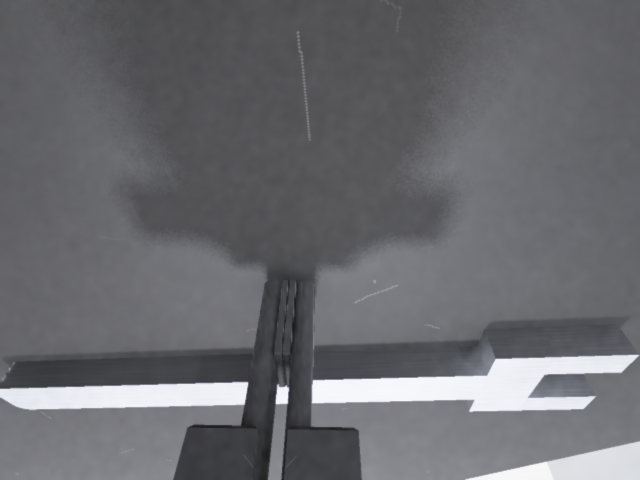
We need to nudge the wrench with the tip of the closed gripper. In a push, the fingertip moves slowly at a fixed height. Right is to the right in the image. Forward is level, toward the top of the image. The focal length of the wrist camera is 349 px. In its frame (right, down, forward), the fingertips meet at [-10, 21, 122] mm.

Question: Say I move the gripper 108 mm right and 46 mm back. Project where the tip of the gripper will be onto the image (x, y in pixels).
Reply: [545, 366]

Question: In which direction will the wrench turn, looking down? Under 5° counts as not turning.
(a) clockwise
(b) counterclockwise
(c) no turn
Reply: a
